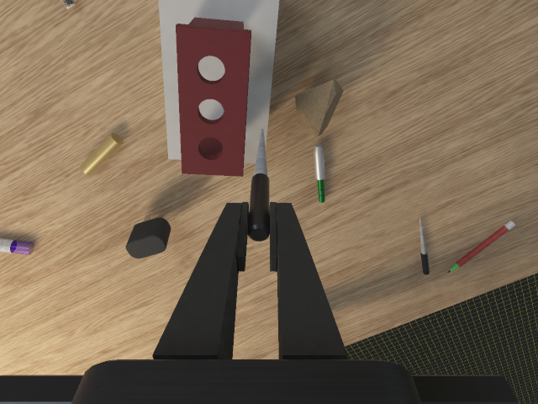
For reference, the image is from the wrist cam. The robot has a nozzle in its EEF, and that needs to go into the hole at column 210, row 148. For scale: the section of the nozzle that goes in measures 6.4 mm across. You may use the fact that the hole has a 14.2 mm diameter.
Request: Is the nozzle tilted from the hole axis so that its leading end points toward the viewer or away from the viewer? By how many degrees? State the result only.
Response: toward, 1 degree
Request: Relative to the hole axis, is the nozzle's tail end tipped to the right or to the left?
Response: left
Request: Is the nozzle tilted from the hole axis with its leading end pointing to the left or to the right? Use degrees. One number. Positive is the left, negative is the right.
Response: -4
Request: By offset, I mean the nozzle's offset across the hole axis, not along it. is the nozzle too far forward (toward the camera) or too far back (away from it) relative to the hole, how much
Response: too far forward, 16.2 mm
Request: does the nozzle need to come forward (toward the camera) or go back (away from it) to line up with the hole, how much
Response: back, 16.2 mm
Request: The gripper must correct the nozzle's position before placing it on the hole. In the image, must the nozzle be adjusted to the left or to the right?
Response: To the left
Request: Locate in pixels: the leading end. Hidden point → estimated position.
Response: (262, 129)
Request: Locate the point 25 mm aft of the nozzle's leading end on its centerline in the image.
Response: (261, 150)
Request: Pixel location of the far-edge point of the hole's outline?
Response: (210, 160)
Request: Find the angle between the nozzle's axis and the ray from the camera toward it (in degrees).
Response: 23 degrees
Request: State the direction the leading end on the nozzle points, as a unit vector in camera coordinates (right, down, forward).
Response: [0.00, -0.56, 0.83]
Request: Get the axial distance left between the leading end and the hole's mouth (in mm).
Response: 7.9 mm
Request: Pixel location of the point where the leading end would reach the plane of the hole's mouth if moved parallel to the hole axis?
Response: (261, 124)
